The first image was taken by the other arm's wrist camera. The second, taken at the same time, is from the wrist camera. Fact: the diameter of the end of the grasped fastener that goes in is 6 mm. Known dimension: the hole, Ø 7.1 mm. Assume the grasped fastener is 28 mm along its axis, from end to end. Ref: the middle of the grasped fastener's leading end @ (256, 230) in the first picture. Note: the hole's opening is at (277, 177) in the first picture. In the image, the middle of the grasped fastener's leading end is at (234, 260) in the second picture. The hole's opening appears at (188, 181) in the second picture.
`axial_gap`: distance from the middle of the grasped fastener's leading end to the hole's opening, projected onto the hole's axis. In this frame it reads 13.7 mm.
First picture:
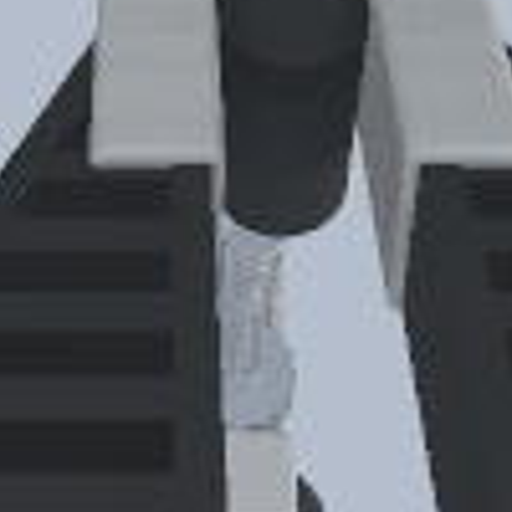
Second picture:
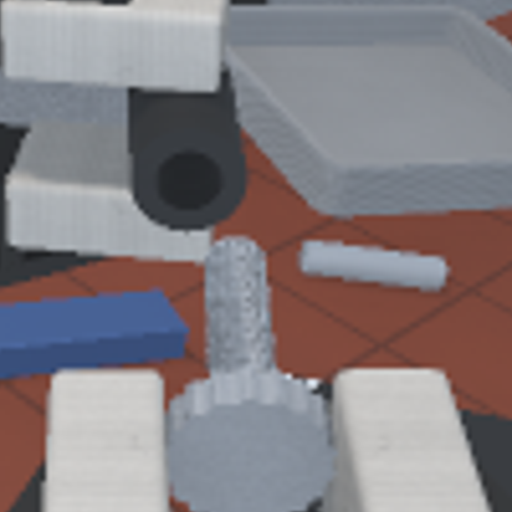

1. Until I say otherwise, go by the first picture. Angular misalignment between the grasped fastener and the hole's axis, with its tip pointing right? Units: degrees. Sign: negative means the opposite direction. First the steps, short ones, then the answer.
Tip at (256, 230)
20 mm back along its center line: (234, 345)
If it were straight, that would be at (248, 341)
The difference has a component of 13.1 px left
At about 9.5 px/mm, that's 13.1 / 9.5 = 1.4 mm
Its back end leans asin(1.4 / 20) = 4° that way, so its tip points right
=> +4
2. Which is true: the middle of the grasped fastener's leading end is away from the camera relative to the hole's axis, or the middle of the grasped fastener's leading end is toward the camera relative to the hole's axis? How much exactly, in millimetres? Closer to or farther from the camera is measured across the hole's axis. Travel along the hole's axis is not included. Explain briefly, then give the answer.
The first picture: tip at (256, 230), hole at (277, 177)
The second picture: tip at (234, 260), hole at (188, 181)
Let g be the gap along the axis, d the offset away from the first picture's camera, and s the offset to the right in the first picture
s ≈ -1.5 mm
In the first picture it looks 5.2 mm out along the axis: 0.59 g - 0.8 d - 0.01 s = 5.2
In the second picture it looks 3.7 mm across the axis (right is positive): 1.0 d - 0.01 s = 3.7
Solving: g = 13.8 mm, d = 3.7 mm
=> away, 3.7 mm
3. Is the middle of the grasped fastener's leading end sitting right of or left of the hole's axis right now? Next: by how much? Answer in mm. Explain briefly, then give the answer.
Tip at (256, 230), hole at (277, 177)
Gap along the axis ≈ 13.7 mm
Pushed straight in, it lands at (263, 142)
Its miss has a component of 16.6 px left
Scale that way ≈ 11.14 px/mm
Offset = 16.6 / 11.14 = 1.5 mm
=> left, 1.5 mm
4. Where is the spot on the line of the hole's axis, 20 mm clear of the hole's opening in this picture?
(266, 302)
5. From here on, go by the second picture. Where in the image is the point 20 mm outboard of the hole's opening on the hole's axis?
(198, 287)
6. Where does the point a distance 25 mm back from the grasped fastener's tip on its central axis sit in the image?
(247, 439)
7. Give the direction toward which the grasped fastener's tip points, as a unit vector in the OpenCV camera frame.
[0.03, -0.60, 0.80]
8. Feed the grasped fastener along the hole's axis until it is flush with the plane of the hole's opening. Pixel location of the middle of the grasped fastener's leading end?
(225, 190)
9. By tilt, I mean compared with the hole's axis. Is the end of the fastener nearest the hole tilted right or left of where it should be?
right
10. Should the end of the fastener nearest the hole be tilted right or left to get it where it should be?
left
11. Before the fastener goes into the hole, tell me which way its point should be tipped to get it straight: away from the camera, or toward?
Away
